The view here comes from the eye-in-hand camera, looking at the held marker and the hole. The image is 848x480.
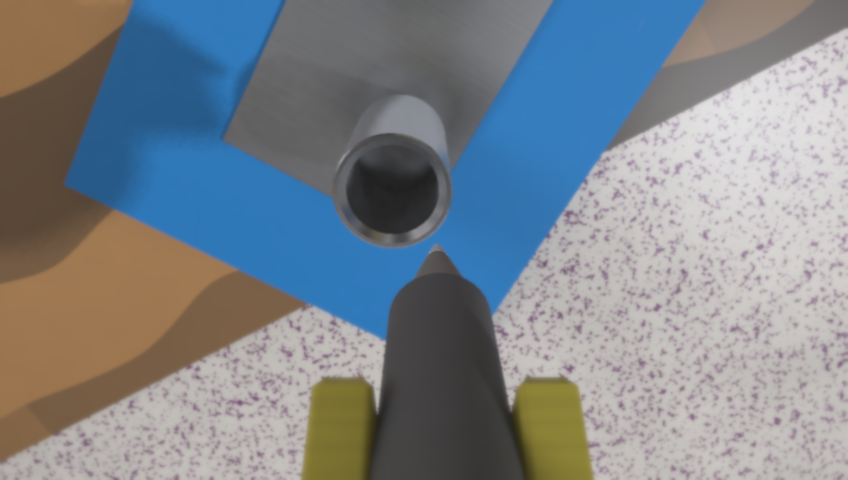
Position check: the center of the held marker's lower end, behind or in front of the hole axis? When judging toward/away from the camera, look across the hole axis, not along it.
In front

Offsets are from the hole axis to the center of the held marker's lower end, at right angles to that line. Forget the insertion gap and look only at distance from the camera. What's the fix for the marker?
Move it away from the camera.
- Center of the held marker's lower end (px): (437,247)
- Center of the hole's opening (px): (392,192)
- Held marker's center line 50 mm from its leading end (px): (443,404)
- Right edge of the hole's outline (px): (439,195)
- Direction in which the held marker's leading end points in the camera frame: [0.00, -0.37, 0.93]
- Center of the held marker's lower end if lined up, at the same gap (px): (383,253)
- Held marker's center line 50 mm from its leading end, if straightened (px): (444,404)
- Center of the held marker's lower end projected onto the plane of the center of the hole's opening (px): (434,188)
